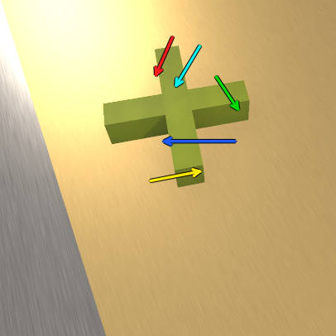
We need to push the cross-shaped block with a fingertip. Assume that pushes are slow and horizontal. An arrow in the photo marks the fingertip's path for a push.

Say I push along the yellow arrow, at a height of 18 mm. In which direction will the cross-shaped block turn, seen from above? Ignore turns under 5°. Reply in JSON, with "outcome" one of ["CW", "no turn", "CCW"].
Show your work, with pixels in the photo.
The push goes from [150, 180] to [199, 171].
In the photo, it goes mostly right.
The center of mass is at [178, 112].
The push's line passes below the center of mass.
Pushing right, below the center of mass, turns it counterclockwise.
Answer: {"outcome": "CCW"}
